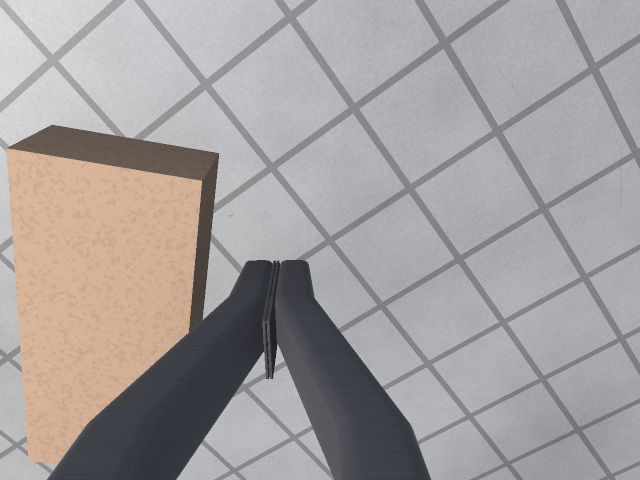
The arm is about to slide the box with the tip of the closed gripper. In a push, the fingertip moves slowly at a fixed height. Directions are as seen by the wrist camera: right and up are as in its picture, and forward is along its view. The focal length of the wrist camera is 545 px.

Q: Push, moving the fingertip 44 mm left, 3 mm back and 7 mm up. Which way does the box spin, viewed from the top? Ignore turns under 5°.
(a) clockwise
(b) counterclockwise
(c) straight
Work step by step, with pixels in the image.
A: The push goes from [277, 286] to [122, 261].
In the image, it goes mostly left.
The center of mass is at [118, 315]. Projected to the push's height, it's at [122, 308].
The push's line passes above the center of mass.
Pushing left, above the center of mass, turns it counterclockwise.
Answer: b

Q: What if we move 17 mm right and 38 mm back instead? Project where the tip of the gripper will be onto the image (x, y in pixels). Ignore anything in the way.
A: [342, 300]

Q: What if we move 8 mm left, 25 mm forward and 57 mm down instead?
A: [259, 448]

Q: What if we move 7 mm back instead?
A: [275, 288]

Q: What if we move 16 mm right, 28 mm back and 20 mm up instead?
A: [334, 213]
